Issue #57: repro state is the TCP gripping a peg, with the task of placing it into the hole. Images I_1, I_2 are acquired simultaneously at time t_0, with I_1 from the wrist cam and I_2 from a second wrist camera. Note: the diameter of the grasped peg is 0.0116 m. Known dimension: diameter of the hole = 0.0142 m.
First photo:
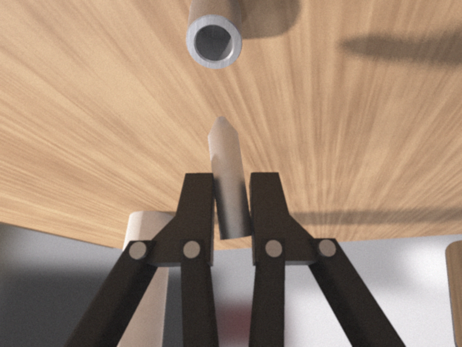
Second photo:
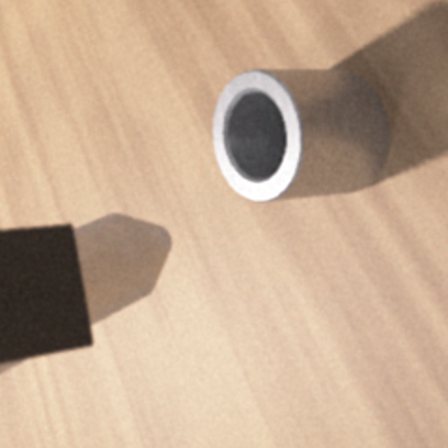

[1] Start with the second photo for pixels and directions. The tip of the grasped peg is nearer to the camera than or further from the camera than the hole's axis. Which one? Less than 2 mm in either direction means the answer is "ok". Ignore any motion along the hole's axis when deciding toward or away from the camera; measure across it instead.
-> Nearer
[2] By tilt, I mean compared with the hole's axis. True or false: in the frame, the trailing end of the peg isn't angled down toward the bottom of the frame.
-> False
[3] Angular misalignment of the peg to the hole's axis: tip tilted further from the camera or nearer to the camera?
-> Further
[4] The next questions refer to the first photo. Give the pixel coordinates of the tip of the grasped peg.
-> (220, 118)
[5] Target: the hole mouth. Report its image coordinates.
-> (214, 45)
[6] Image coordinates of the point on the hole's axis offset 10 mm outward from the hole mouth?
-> (213, 63)
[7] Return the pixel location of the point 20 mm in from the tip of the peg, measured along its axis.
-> (227, 168)
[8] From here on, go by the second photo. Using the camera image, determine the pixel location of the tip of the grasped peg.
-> (161, 238)
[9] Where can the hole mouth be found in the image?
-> (253, 135)
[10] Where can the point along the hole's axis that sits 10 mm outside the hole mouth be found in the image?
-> (203, 137)
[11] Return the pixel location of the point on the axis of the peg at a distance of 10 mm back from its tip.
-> (109, 263)
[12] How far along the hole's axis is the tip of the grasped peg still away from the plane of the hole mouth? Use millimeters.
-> 22.9 mm
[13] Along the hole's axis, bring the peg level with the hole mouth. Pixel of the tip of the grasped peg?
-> (286, 223)
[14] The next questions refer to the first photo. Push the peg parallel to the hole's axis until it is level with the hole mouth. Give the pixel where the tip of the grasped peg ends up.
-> (221, 77)
